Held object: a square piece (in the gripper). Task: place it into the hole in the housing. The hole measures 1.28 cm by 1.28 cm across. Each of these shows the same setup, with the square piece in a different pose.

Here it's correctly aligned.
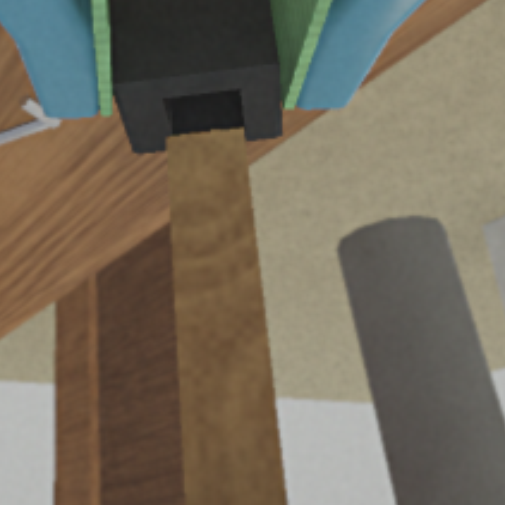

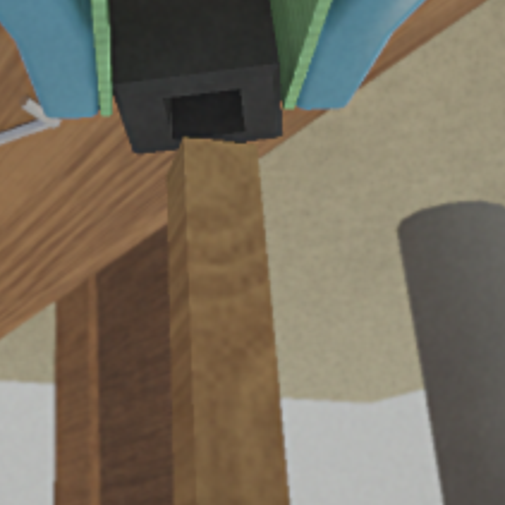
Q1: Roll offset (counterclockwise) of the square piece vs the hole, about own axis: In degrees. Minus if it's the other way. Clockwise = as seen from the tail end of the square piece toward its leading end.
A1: -21
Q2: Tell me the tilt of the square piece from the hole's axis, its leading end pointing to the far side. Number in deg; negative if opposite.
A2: -2
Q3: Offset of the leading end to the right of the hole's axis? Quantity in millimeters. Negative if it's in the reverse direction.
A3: 0.2
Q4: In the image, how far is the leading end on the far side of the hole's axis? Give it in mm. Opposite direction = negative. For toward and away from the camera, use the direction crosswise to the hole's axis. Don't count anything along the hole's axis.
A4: 2.7

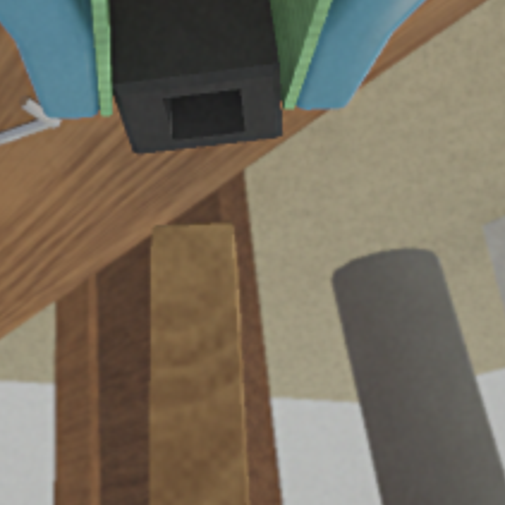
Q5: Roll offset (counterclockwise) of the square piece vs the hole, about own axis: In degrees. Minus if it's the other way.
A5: -1
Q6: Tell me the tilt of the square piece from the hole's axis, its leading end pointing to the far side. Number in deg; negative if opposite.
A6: -2
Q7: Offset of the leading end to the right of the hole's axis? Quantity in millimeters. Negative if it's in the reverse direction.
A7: -3.2
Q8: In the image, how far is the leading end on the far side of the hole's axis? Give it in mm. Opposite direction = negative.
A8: 3.6

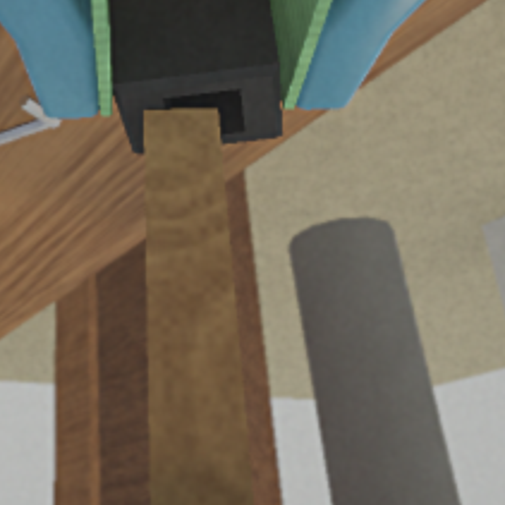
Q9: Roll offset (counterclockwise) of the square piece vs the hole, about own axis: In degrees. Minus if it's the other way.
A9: -9
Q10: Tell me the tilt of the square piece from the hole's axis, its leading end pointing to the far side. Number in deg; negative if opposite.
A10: 4
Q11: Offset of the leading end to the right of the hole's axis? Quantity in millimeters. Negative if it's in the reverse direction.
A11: -4.5
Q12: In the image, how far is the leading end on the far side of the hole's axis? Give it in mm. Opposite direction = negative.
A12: 2.6

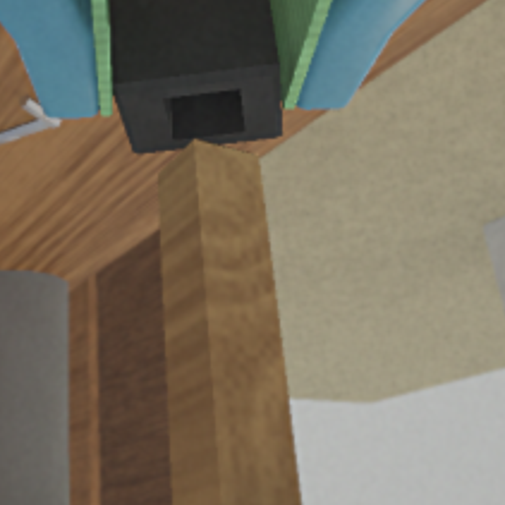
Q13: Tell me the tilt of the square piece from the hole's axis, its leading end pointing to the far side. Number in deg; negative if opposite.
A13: -2
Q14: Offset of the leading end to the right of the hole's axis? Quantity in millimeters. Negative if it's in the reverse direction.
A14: -0.4
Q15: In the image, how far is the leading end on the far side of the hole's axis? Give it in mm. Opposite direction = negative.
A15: 2.3

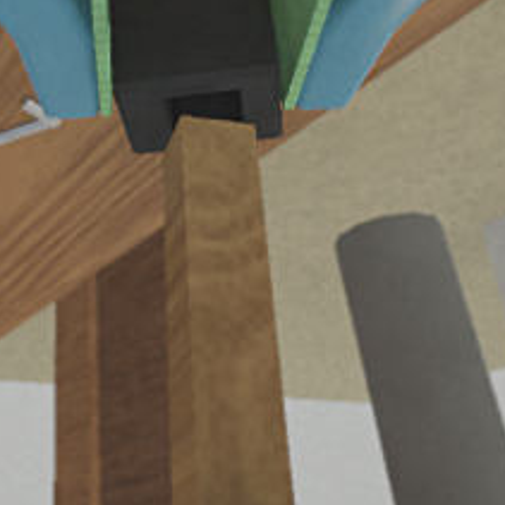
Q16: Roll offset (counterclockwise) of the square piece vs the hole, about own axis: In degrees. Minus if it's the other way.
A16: -22
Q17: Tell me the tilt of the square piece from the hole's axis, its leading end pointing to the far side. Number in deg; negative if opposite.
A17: 0
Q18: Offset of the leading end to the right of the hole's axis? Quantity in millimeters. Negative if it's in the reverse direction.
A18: 0.0
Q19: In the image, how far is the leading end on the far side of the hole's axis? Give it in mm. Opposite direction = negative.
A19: 0.0
